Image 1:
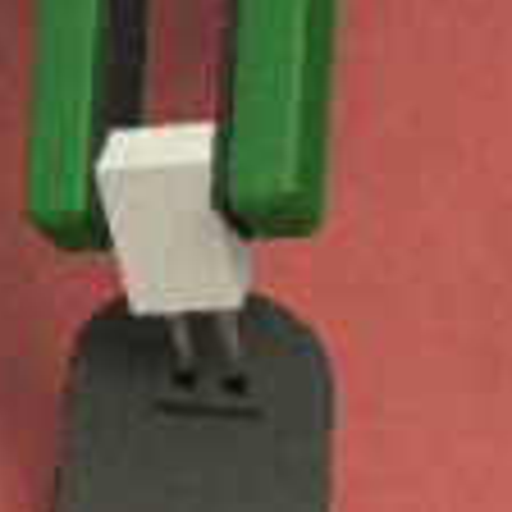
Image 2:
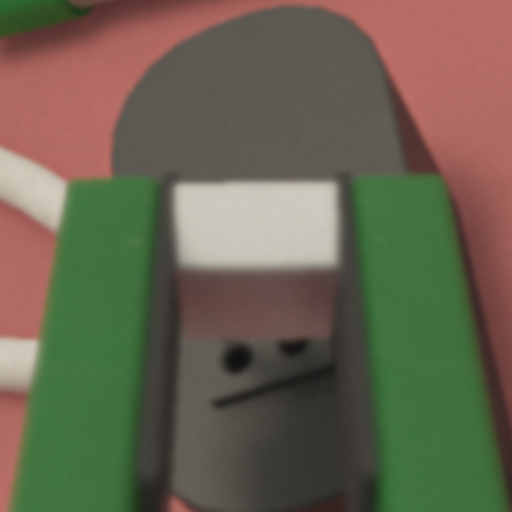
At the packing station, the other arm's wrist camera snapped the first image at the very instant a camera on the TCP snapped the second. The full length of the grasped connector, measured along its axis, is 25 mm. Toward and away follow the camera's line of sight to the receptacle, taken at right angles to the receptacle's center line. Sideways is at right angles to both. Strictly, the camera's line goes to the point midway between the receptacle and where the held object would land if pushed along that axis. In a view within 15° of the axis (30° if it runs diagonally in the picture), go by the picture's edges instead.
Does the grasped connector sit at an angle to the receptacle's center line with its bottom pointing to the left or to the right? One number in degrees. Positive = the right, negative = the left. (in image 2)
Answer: -10
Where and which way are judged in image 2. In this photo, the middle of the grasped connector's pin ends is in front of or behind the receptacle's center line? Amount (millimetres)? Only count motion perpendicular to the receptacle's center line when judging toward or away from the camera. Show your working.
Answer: Image 2: bottom at [257, 330], receptacle at [264, 348]
Image 1: bottom at [208, 355], receptacle at [210, 380]
Let g be the gap along the axis, d the offset away from image 2's camera, and s the offset to the right in image 2
s ≈ 0.5 mm
In image 2 it looks 1.5 mm out along the axis: 0.56 g + 0.83 d = 1.5
In image 1 it looks 2.4 mm out along the axis: 0.61 g - 0.67 d - 0.42 s = 2.4
Solving: g = 3.6 mm, d = -0.6 mm
=> In front, 0.6 mm
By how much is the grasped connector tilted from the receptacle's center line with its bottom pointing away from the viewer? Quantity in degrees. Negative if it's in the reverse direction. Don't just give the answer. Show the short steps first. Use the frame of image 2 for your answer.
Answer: Bottom at [257, 330]
20 mm back along its center line: [257, 248]
If it were straight, that would be at [159, 207]
The difference has a component of 78.5 px toward the viewer
At about 10.9 px/mm, that's 78.5 / 10.9 = 7.2 mm
Its tail end leans asin(7.2 / 20) = 21° that way, so its bottom points away from the viewer
=> 21
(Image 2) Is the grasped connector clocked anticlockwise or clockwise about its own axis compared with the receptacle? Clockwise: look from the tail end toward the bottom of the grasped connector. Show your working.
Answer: Across its bottom, its midline runs from [215, 331] to [300, 330]
Matched to the receptacle, that would run from [215, 338] to [299, 323]
So it's rolled about 10° clockwise
=> Clockwise
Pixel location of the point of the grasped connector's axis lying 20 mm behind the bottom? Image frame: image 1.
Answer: [168, 188]
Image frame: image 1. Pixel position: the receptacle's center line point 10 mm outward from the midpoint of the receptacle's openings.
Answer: [223, 318]
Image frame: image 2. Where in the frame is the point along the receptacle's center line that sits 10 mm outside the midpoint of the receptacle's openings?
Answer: [220, 293]
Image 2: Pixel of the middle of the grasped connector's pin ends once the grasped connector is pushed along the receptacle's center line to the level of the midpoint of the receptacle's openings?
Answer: [272, 349]
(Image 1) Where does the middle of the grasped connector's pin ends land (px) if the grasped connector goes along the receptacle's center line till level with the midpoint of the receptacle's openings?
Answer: [204, 377]
